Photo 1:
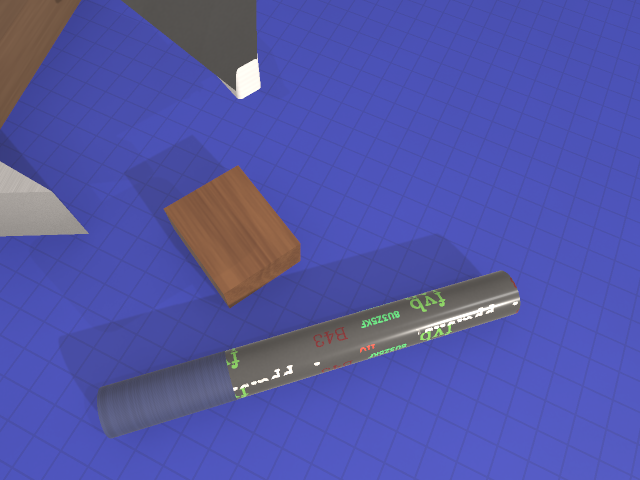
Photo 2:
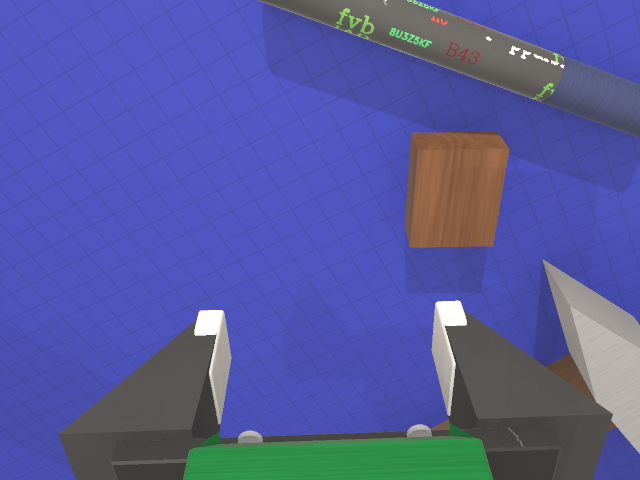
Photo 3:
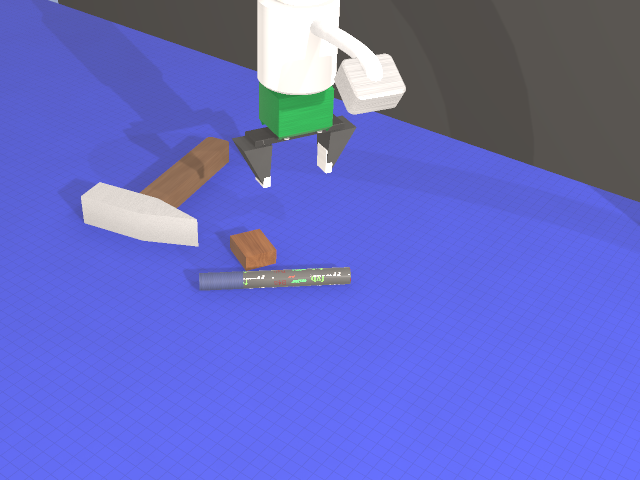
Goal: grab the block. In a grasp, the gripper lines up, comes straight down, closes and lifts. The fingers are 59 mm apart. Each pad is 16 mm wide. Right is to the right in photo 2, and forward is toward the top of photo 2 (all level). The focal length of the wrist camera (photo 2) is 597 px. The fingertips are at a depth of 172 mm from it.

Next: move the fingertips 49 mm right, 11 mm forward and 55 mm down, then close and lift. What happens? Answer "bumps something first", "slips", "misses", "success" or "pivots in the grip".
misses
